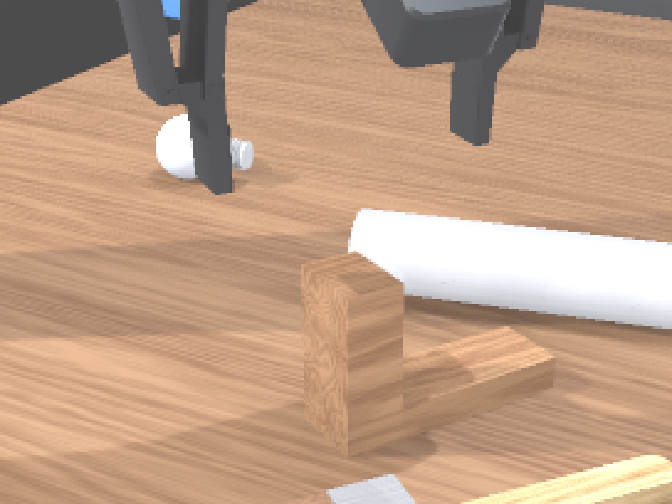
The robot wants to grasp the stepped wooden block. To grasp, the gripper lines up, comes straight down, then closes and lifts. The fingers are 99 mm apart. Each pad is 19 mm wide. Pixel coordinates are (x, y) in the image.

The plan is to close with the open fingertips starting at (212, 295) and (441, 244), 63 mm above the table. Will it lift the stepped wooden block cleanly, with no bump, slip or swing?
Yes.
